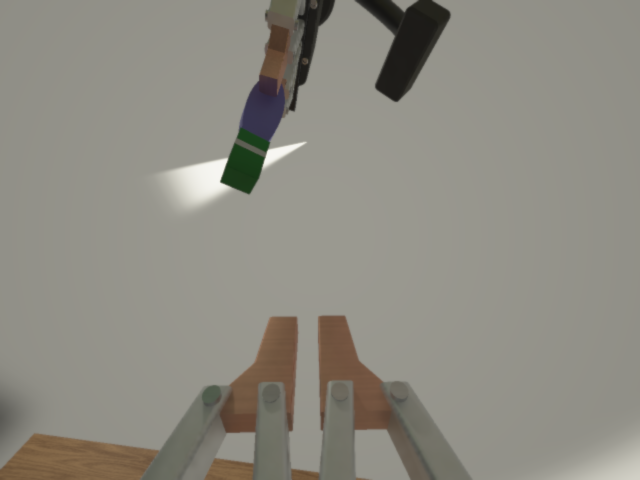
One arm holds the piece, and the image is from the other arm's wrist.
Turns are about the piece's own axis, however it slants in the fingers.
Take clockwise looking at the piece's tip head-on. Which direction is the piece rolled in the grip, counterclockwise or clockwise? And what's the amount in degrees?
clockwise, 18°
